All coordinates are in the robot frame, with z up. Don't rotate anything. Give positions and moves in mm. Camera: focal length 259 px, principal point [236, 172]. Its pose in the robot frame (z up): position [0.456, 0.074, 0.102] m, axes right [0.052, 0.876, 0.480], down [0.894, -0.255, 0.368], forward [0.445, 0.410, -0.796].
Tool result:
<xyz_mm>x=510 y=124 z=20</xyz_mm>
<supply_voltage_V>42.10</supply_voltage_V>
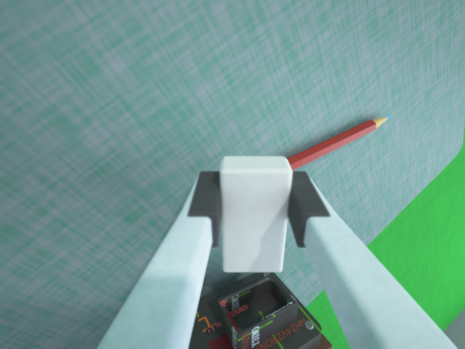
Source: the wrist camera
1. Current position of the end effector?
x=510 y=124 z=20

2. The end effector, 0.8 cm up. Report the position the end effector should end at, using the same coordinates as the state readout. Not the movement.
x=510 y=124 z=28

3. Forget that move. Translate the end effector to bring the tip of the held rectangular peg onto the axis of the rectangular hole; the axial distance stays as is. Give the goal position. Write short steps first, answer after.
Now at x=510 y=124 z=20
Move by x=0 y=0 z=5
x: 510 + 0 = 510
y: 124 + 0 = 124
z: 20 + 5 = 25
Answer: x=510 y=124 z=25
